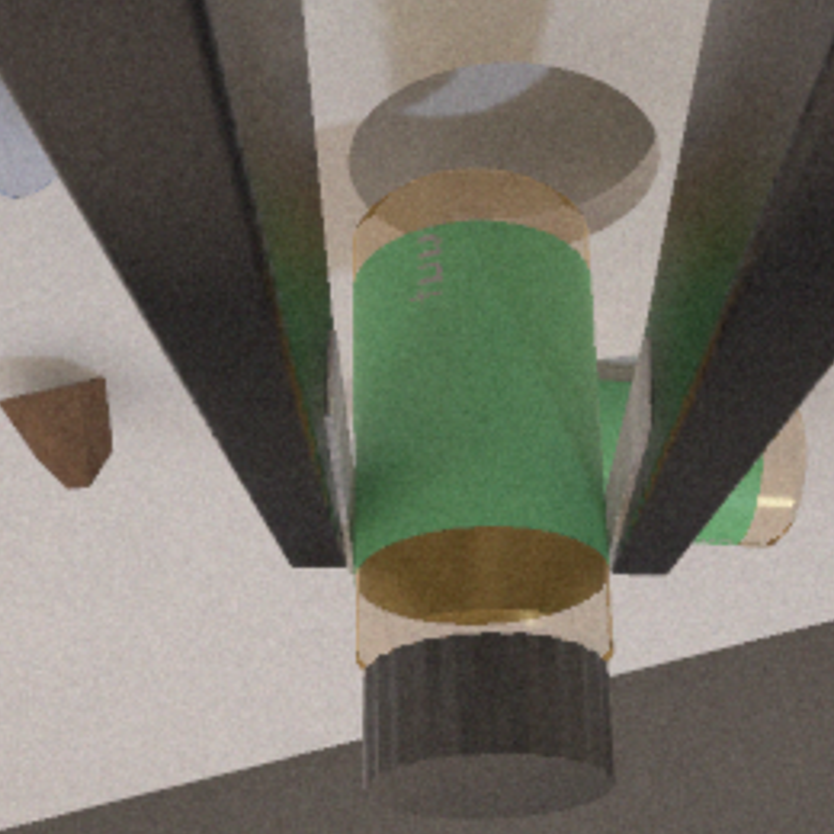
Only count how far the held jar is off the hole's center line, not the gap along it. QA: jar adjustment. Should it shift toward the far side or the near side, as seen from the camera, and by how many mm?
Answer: Near side, 1.8 mm

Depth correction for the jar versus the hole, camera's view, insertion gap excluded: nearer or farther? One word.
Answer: nearer

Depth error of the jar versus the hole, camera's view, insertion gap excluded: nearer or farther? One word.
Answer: farther

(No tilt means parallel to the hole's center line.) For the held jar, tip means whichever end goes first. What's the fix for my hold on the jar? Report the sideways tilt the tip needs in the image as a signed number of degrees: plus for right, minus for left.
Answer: 2°

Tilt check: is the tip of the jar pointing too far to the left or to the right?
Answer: left

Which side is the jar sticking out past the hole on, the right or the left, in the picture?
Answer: left

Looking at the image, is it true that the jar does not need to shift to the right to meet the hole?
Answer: No

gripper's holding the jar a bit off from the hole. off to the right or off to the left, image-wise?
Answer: to the left
